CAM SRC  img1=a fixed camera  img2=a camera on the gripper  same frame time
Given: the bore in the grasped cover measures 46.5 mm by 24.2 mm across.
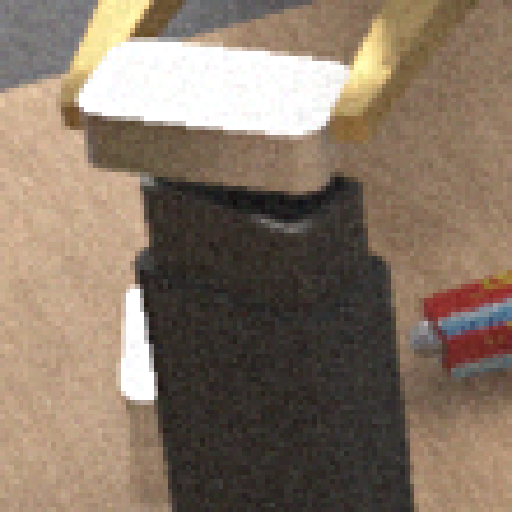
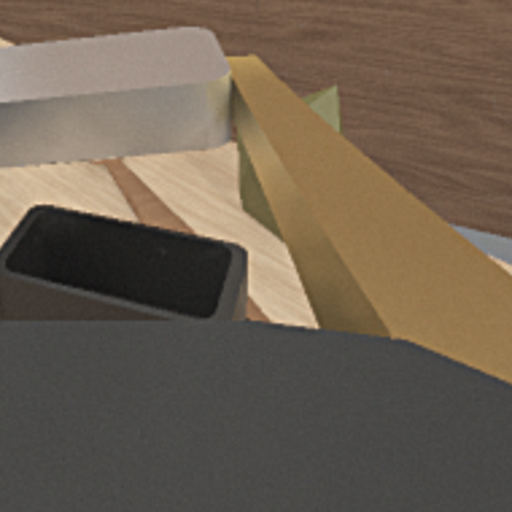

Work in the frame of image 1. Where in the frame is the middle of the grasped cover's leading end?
[220, 145]
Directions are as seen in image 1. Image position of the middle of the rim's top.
[249, 181]
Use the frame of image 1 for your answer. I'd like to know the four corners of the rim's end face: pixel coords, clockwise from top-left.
[131, 179], [203, 131], [368, 183], [299, 235]
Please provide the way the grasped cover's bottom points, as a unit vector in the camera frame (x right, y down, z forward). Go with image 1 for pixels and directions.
[0.04, 0.87, 0.50]
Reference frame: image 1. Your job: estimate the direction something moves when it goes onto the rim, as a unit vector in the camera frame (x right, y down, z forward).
[0.09, 0.88, 0.46]
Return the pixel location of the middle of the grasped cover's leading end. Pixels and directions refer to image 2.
[98, 124]
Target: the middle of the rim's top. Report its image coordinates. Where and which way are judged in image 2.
[117, 258]
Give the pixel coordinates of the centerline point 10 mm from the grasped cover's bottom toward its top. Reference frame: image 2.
[92, 80]
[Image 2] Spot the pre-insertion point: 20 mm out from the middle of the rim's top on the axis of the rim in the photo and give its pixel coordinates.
[112, 167]
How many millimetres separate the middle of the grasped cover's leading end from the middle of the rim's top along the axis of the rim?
19.0 mm
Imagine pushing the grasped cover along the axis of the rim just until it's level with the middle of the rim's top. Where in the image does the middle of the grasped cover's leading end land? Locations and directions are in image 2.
[103, 203]
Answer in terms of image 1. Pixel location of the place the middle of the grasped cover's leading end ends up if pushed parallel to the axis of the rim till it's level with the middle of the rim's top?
[231, 226]
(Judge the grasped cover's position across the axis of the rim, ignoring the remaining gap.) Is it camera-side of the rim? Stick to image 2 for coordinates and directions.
No.
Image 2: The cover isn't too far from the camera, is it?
Yes, it is.
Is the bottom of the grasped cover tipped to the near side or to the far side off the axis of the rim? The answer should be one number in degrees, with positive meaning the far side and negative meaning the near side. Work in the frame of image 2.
-1
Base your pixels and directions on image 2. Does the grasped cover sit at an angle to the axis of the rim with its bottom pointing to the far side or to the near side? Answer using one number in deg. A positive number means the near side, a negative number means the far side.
1
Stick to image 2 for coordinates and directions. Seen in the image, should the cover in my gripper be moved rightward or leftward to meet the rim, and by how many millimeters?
Rightward, 2.1 mm
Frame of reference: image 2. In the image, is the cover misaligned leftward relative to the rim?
Yes
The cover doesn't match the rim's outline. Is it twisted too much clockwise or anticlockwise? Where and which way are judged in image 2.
anticlockwise
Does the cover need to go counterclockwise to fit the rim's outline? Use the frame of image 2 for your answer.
No
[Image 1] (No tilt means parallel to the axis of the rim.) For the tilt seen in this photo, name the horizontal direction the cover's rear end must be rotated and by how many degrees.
Left, 3°
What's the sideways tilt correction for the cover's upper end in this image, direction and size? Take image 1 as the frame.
Left, 3°
